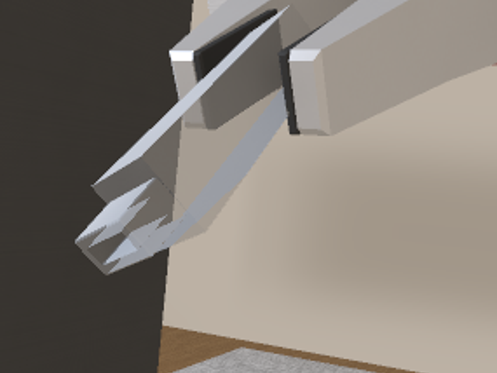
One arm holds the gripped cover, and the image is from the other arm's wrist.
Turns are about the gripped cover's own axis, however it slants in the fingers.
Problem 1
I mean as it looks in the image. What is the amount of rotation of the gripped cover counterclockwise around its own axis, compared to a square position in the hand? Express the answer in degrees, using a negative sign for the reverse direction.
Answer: +26

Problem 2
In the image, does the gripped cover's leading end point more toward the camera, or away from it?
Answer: toward
